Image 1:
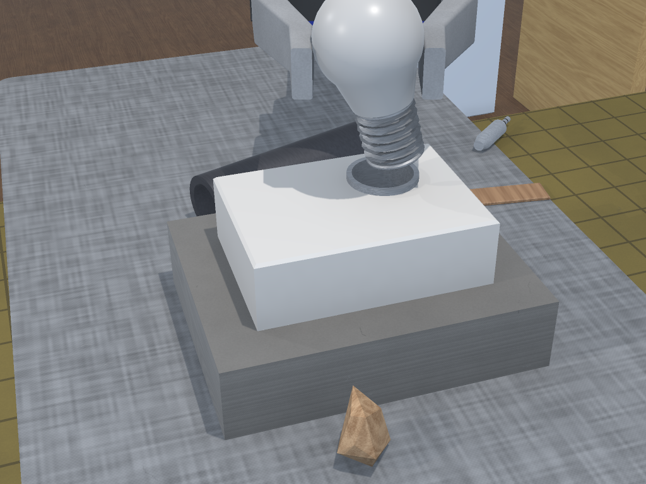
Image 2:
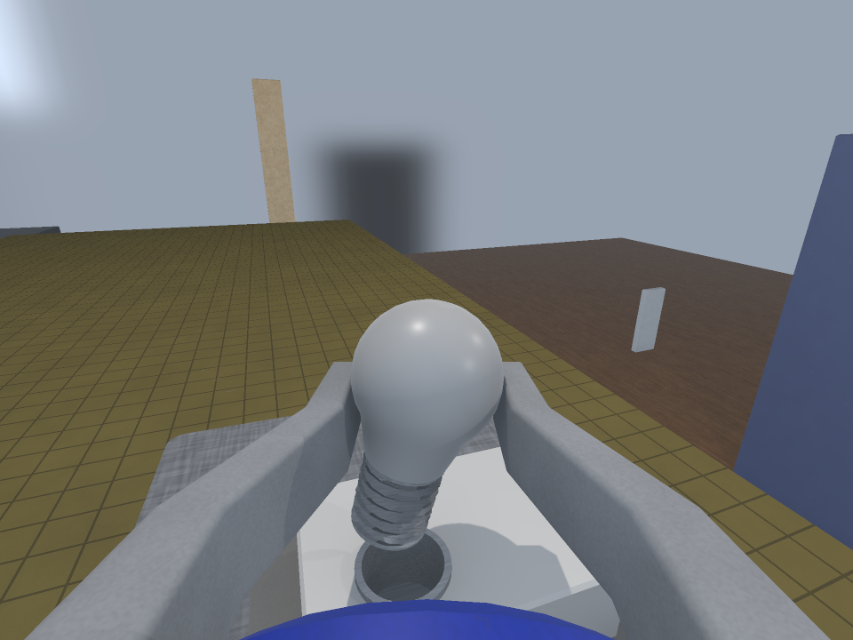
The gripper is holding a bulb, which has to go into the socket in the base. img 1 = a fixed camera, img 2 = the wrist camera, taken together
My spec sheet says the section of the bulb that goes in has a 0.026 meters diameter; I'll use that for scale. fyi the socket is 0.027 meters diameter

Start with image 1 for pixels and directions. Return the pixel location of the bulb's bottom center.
(395, 154)
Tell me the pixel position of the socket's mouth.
(382, 172)
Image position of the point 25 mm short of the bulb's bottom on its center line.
(383, 103)
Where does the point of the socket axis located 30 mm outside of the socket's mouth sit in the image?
(384, 109)
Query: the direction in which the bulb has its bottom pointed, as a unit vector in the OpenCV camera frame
[0.24, 0.79, 0.57]
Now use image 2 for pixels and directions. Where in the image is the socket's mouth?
(403, 562)
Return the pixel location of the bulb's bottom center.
(388, 520)
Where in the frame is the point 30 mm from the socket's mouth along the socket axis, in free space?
(401, 488)
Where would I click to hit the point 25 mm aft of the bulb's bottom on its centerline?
(405, 457)
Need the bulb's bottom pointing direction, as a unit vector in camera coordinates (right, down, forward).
[-0.24, 0.92, 0.30]
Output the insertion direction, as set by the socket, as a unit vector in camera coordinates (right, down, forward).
[0.00, 0.94, 0.35]
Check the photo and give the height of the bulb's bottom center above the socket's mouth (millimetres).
11.7
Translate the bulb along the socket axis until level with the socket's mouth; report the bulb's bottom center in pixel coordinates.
(389, 547)
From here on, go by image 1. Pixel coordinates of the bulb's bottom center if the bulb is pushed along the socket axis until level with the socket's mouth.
(394, 178)
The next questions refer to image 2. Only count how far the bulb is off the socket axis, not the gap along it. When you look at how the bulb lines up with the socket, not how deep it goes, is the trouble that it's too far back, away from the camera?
Yes
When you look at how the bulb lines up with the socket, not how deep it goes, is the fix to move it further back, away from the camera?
No
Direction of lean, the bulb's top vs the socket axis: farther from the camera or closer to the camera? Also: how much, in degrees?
1 deg farther
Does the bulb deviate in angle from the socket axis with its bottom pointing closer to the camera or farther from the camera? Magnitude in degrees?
1 deg closer
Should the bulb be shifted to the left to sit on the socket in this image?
No
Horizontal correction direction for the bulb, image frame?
right
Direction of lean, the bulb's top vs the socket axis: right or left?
right
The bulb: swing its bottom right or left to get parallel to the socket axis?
right
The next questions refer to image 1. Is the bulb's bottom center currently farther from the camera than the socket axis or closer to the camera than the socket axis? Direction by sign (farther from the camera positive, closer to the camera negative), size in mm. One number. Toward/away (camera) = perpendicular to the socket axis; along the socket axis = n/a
-5.4
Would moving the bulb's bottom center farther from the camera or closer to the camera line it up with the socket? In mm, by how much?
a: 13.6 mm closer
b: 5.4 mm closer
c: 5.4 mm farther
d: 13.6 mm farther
c
